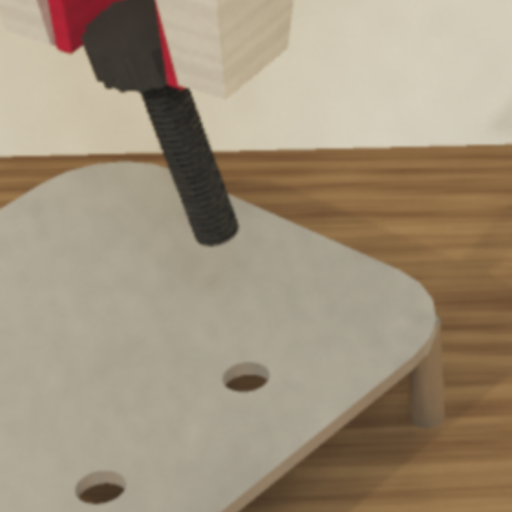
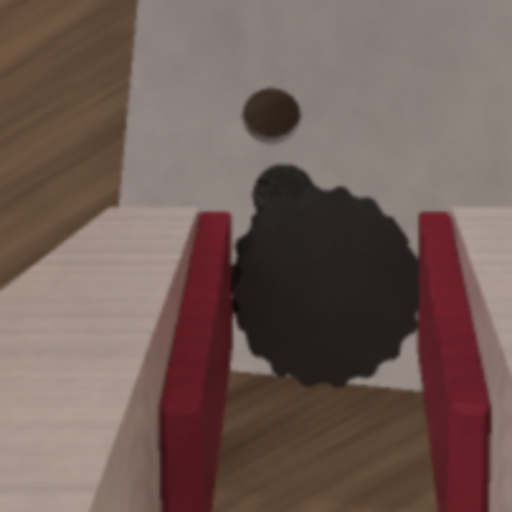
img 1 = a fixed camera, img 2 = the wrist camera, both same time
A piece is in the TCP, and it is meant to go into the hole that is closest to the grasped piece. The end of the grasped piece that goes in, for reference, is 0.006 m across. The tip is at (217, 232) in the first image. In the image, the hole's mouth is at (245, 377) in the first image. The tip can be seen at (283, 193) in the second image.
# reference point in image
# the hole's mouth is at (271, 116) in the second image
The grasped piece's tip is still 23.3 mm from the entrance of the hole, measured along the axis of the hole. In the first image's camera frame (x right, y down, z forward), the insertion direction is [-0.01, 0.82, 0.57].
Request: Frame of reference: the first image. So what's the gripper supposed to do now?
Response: Tilt the piece's tail end 11 deg to the right, pivoting on its tip. Shift the piece 1 mm to the right and 1 mm toward the viewer. Then slide it straight in.
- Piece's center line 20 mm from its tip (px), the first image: (171, 108)
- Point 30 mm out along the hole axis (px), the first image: (224, 193)
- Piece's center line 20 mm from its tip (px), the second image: (308, 249)
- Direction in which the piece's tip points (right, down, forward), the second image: [-0.13, -0.13, 0.98]
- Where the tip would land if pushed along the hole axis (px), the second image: (288, 114)
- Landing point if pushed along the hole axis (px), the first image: (234, 373)
